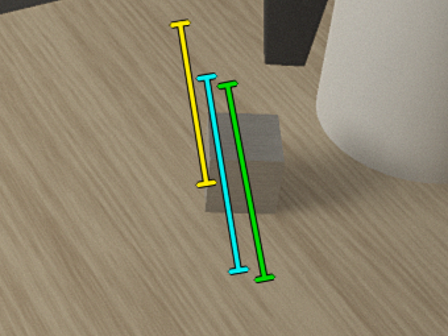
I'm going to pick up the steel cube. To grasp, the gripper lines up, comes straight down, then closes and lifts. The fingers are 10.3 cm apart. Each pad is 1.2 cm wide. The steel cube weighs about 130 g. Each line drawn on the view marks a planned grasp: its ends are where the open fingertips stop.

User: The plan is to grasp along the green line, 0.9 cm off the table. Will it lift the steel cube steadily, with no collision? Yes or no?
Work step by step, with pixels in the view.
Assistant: Open fingertips: (227, 84) and (264, 278)
Way in: clear.
The fingers overlap it by 1.6 cm from their tips.
Width at the pads: 2.6 cm
Once gripped, the pads press on it head-on.
Weight: about 130 g
Center of mass: (241, 163), 0.1 cm horizontally from the middle of where it's gripped
The pads can hold that.
Answer: Yes
